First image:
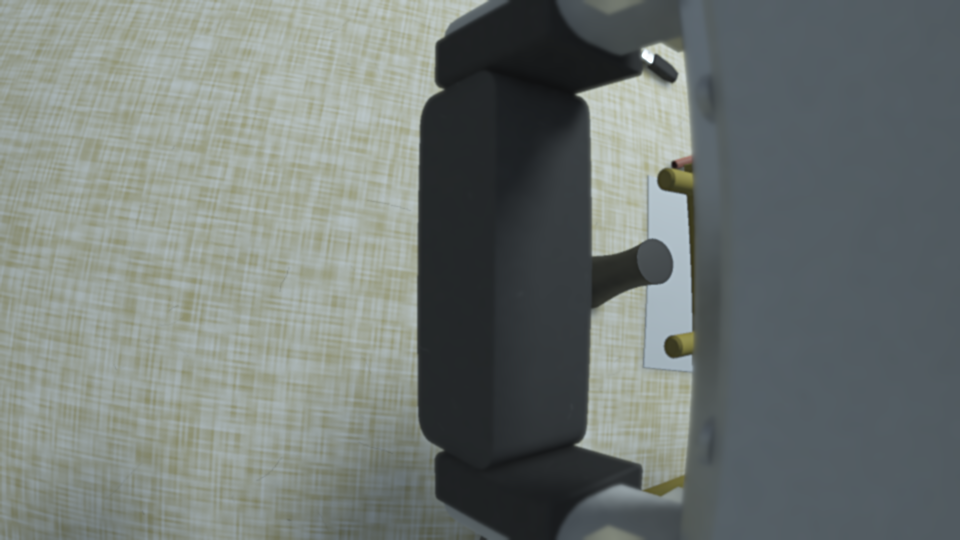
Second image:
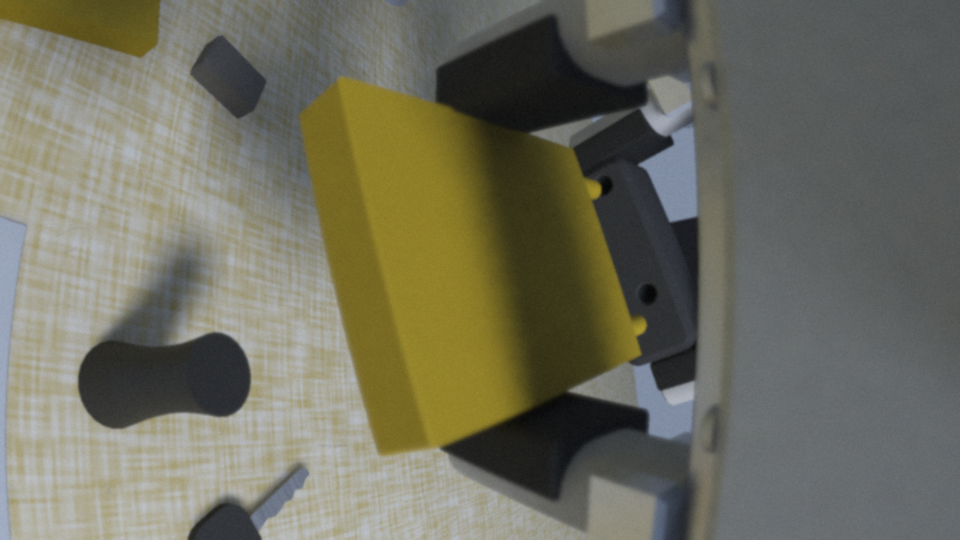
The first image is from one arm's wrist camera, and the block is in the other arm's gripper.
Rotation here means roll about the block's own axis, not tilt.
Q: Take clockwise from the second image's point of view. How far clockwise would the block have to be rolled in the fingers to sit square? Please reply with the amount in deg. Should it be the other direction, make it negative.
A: 19
